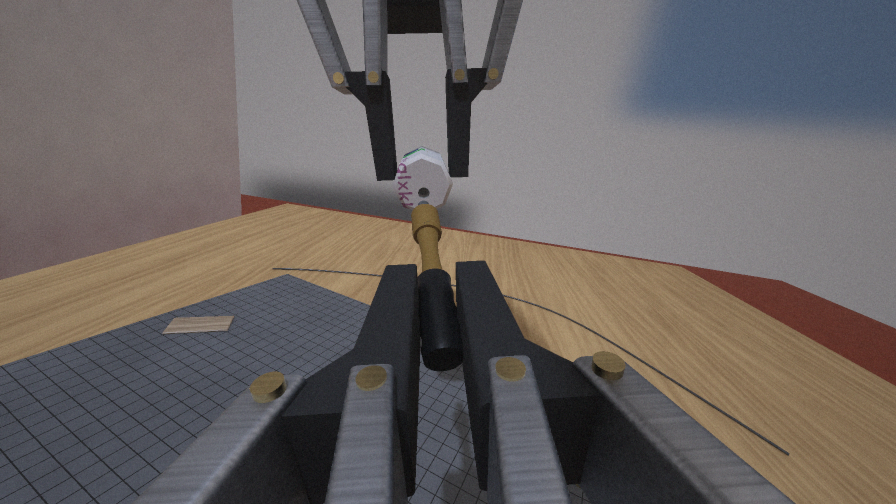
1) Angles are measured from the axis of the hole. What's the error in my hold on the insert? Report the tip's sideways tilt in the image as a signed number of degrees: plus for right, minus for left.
-3.7°
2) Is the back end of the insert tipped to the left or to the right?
right
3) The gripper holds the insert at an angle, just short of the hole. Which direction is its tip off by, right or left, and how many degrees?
Left, 3.7 degrees
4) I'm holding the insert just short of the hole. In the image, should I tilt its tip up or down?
Down
